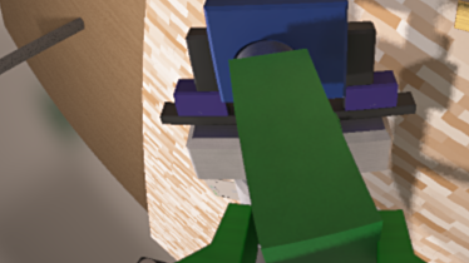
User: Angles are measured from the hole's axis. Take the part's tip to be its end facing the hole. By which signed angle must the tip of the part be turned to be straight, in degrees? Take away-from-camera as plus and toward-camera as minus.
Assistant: -3°

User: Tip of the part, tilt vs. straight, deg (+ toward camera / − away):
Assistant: -3°

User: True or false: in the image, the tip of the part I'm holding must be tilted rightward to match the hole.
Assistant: True

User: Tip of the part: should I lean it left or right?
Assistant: Right.

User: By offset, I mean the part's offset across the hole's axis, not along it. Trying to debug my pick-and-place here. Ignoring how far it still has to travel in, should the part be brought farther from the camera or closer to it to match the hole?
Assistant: Farther

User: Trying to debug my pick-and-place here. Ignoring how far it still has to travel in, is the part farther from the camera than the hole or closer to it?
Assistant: Closer
